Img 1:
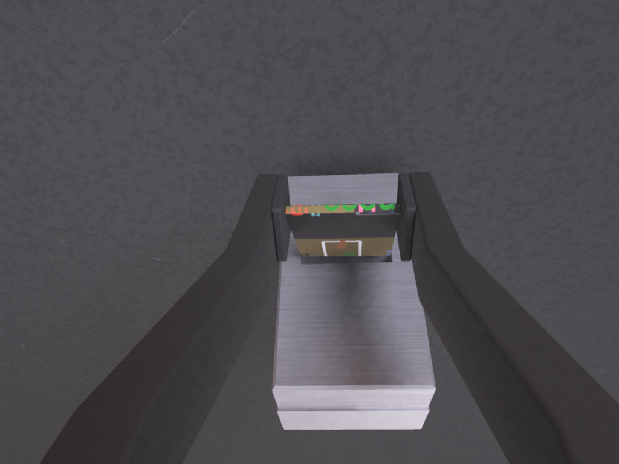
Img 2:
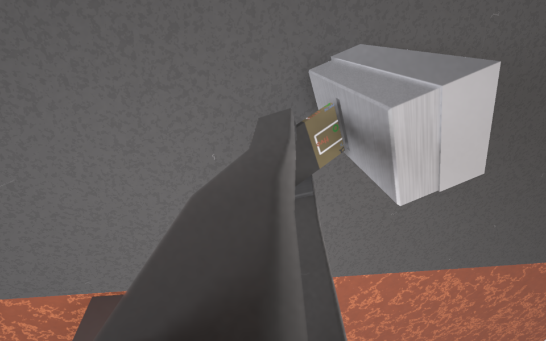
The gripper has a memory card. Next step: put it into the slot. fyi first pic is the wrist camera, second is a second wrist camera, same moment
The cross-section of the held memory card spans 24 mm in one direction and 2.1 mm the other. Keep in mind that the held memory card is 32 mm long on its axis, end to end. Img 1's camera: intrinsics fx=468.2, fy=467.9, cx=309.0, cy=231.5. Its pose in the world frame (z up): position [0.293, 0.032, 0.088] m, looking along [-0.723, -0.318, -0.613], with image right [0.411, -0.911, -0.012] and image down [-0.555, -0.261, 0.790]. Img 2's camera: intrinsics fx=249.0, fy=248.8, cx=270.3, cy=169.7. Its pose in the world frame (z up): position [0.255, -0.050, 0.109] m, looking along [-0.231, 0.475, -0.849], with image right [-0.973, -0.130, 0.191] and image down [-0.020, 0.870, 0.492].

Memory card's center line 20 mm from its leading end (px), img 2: [302, 152]
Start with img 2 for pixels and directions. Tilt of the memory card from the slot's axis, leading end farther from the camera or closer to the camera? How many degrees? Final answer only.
Farther, 15.6°
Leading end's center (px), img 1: [345, 252]
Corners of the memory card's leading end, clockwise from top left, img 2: [330, 102], [333, 102], [345, 150], [341, 148]
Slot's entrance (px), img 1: [345, 257]
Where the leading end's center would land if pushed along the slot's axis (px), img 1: [345, 257]
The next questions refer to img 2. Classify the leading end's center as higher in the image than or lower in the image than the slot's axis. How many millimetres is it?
Higher, 0.2 mm
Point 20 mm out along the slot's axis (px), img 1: [345, 211]
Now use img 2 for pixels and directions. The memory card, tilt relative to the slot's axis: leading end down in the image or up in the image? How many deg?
Up, 10.6°
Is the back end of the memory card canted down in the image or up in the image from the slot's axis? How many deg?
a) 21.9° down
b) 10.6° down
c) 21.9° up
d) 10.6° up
b
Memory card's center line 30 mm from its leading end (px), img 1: [342, 212]
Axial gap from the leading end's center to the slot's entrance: 2.2 mm
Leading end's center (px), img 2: [338, 127]
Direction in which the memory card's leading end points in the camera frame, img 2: [0.80, -0.55, 0.24]
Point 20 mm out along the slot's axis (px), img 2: [300, 143]
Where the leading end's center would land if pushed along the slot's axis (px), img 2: [342, 125]
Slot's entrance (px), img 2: [343, 125]
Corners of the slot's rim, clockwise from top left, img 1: [299, 253], [391, 251], [392, 262], [299, 264]
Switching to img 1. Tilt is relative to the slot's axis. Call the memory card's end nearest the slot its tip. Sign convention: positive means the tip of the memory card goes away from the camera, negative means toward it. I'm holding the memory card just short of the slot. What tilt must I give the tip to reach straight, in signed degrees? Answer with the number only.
-18.8
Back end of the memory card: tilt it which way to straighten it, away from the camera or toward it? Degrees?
Away from the camera, 18.8°
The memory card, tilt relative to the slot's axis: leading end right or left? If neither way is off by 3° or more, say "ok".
ok
